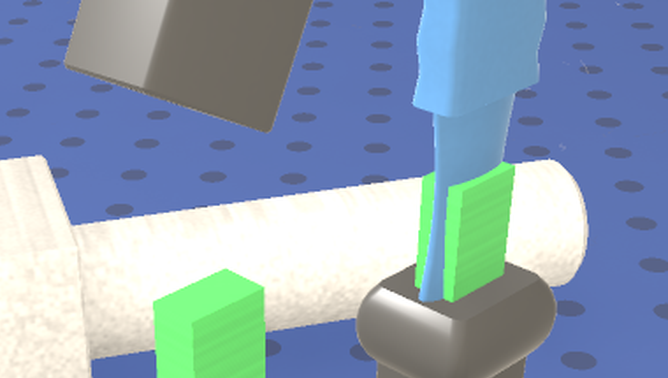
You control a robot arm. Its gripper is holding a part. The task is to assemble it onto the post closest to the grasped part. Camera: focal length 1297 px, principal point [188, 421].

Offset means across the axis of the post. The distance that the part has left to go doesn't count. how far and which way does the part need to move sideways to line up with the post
2.7 mm right
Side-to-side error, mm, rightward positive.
-2.7 mm
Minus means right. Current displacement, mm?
2.7 mm
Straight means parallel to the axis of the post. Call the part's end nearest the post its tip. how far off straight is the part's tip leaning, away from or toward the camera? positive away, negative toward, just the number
-21°
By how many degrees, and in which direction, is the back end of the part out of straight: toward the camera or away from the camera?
21°, away from the camera
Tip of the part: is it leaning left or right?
Left.
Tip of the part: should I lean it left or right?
Right.
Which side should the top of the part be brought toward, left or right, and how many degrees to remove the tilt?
Left, 20°
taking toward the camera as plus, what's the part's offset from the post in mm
+2.3 mm
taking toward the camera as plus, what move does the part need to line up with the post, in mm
-2.3 mm
